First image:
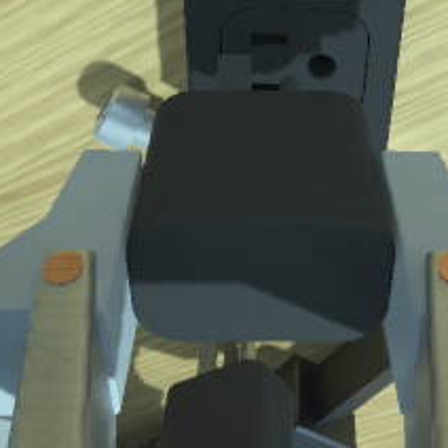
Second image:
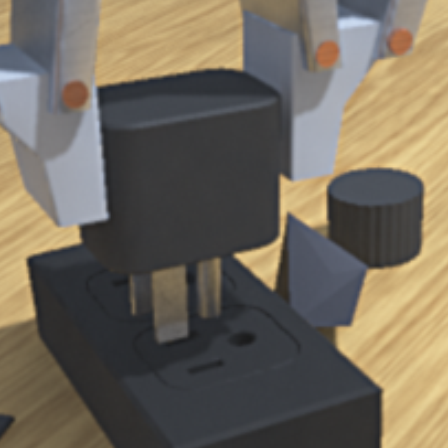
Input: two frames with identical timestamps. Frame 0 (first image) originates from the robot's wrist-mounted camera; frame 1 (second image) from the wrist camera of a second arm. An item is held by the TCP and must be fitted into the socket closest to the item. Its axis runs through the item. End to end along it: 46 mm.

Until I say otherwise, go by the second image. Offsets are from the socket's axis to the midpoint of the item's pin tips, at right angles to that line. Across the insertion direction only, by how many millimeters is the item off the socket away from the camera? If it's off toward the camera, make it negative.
-1.6 mm

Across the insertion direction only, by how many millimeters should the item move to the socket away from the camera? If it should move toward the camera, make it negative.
+1.6 mm

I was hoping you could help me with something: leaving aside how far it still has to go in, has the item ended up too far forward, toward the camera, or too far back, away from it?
forward

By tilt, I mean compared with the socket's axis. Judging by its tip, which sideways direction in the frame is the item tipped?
Left

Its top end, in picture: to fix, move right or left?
left

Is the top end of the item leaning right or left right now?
Right

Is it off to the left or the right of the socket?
left

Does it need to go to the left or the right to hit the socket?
right

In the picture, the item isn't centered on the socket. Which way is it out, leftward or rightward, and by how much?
Leftward, 6.3 mm
